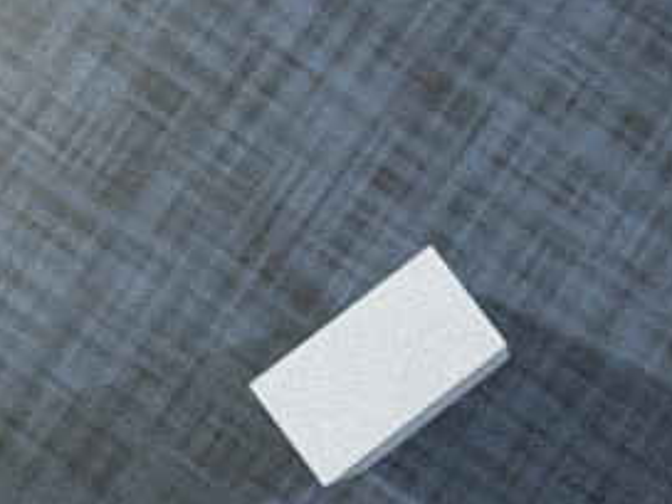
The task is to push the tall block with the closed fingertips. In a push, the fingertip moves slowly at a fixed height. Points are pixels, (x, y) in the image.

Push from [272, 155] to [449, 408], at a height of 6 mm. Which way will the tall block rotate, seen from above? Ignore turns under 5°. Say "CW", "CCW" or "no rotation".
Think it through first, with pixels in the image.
In the image, it goes mostly down.
The center of mass is at [394, 370]. Projected to the push's height, it's at [406, 373].
The push's line passes right of the center of mass.
Pushing down, right of the center of mass, turns it clockwise.
Answer: CW
